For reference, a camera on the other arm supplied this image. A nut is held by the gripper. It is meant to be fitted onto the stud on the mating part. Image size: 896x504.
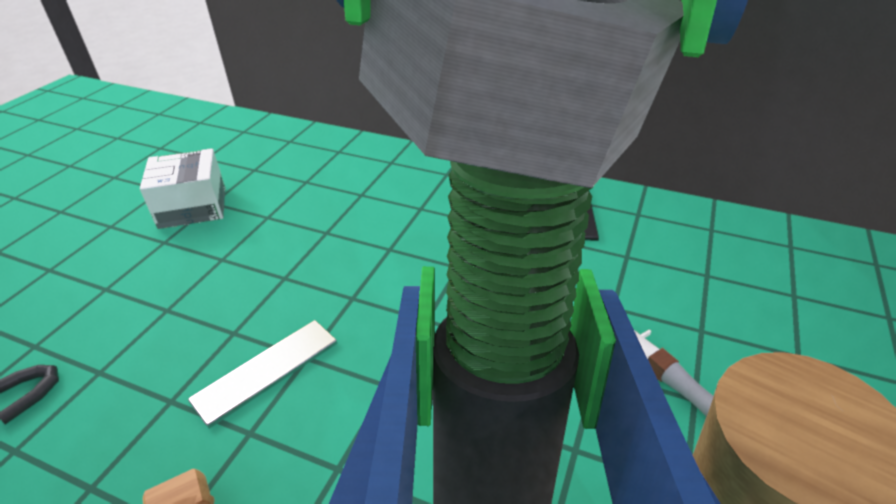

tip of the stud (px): (522, 157)
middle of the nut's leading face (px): (501, 110)
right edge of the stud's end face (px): (591, 161)
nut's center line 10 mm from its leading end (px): (522, 33)
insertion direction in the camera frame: [-0.02, 0.84, 0.55]
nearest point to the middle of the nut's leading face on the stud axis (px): (526, 114)
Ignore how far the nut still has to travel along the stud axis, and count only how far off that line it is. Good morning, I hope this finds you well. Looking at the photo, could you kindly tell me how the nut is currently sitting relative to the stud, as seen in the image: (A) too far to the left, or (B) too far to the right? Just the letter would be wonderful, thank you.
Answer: A
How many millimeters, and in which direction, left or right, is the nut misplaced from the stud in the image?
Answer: 3.2 mm, left
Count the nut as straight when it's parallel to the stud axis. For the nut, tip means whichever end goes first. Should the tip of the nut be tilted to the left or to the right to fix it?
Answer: The tip should be tilted to the right.
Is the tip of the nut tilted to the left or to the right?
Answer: The tip is tilted to the left.
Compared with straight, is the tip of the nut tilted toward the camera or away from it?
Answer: The tip is tilted 3° away from the camera.
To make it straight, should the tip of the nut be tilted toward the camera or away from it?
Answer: The tip should be tilted 3° toward the camera.
